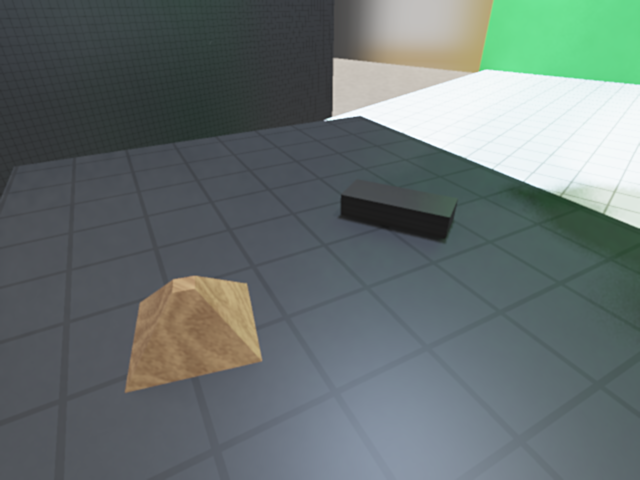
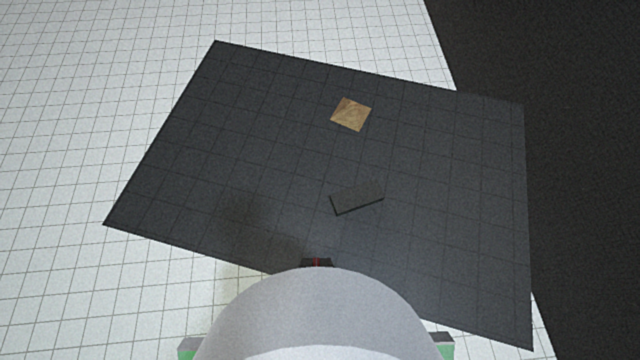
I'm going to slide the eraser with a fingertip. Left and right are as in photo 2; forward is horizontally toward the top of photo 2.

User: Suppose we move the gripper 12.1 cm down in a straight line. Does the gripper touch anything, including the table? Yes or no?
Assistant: Yes
